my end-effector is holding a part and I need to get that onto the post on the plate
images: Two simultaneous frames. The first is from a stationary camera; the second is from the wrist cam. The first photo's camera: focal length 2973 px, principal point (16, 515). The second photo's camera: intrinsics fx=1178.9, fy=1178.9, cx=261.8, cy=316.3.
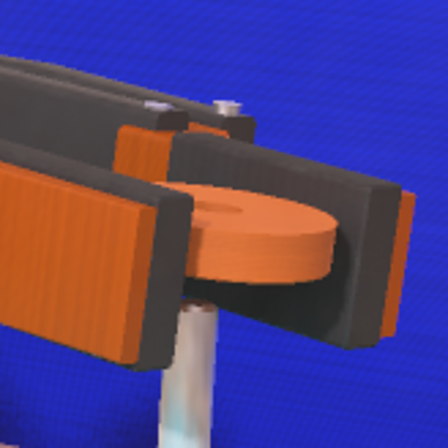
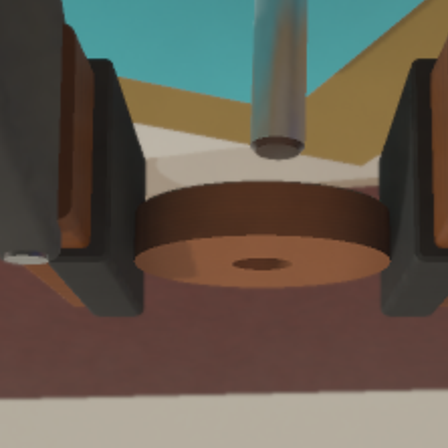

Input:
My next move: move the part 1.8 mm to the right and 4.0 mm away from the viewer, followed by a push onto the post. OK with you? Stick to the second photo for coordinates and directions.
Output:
No. That move goes the wrong way. Tilt the part's tail end 4.0° toward the viewer, pivoting on its leading end. Move the part 1.8 mm to the right and 4.0 mm toward the viewer. Then slide it straight on.
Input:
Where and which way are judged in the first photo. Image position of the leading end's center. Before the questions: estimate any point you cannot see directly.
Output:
(207, 255)
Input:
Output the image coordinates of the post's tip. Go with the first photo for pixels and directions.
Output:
(192, 302)
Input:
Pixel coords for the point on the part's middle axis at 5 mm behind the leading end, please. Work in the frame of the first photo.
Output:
(212, 220)
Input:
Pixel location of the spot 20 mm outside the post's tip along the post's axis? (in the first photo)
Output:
(201, 161)
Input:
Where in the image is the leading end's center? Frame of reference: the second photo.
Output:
(262, 214)
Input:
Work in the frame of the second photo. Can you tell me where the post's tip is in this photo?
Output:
(277, 152)
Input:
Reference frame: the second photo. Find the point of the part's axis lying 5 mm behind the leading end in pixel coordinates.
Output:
(262, 250)
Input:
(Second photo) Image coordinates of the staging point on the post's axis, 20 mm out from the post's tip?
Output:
(273, 297)
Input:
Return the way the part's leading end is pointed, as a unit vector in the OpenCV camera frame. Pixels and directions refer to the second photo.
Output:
[0.00, -0.99, 0.16]
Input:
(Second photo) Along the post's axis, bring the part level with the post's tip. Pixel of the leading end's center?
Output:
(263, 162)
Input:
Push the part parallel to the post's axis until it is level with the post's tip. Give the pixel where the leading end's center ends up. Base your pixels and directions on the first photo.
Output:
(204, 308)
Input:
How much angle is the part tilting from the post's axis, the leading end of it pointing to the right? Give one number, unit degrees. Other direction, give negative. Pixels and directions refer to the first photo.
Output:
-4.0
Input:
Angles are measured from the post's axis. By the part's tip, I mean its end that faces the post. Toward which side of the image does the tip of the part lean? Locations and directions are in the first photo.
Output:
Left
